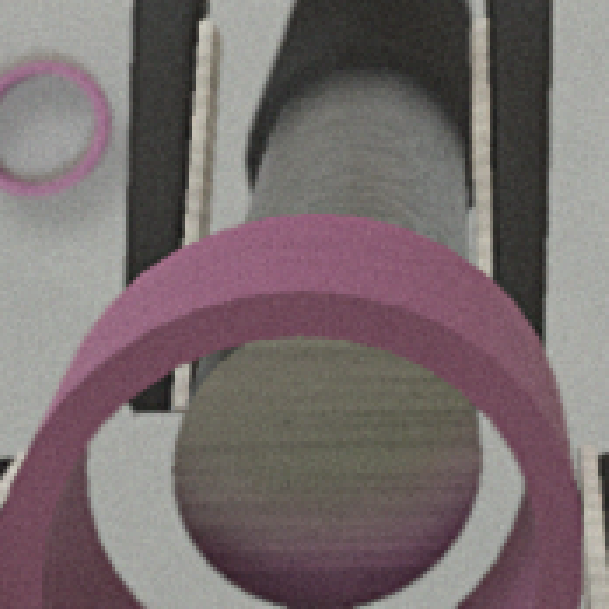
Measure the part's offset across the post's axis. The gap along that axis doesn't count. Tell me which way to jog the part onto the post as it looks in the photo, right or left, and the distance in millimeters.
Right, 1.6 millimeters

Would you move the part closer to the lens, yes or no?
No
